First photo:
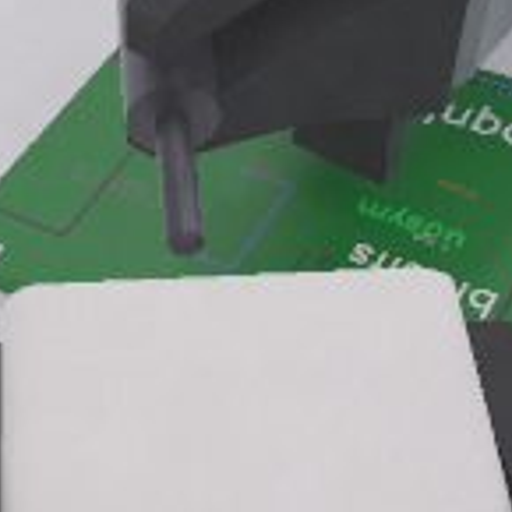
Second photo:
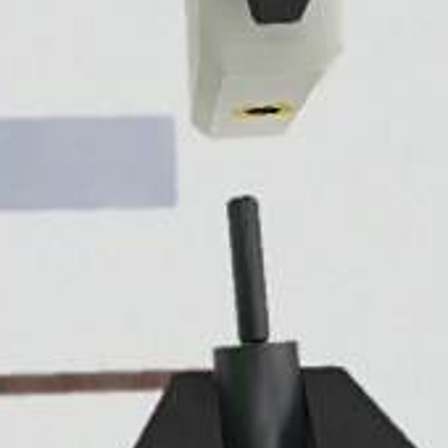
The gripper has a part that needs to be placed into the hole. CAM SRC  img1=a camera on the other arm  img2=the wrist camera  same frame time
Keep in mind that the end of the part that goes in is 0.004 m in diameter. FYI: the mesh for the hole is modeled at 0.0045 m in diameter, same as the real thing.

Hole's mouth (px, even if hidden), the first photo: [218, 307]
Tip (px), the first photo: [185, 248]
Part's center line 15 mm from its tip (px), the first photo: [174, 140]
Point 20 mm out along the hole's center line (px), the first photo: [201, 157]
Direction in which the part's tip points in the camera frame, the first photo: [0.03, 0.77, -0.63]
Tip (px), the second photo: [241, 197]
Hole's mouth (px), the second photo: [262, 110]
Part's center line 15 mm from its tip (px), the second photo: [252, 319]
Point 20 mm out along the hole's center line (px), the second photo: [271, 276]
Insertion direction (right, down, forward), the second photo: [-0.05, -1.00, 0.04]
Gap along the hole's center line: 10 mm
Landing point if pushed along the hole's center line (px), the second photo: [237, 116]
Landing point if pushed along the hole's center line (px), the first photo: [192, 326]
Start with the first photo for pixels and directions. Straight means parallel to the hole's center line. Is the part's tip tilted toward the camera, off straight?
No.
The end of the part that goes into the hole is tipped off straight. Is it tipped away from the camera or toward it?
away
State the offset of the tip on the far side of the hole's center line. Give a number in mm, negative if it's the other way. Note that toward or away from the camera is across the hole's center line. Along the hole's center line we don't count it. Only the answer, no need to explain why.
3
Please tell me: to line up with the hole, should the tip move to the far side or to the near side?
Near side
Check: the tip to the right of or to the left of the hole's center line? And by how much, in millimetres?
3 mm left
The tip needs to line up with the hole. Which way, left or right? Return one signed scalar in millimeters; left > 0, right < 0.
-3
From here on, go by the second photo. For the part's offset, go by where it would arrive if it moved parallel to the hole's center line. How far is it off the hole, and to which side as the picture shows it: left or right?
3 mm to the left
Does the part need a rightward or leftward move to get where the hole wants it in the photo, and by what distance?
Rightward, 3 mm
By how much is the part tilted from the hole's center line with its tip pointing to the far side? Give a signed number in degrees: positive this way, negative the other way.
0
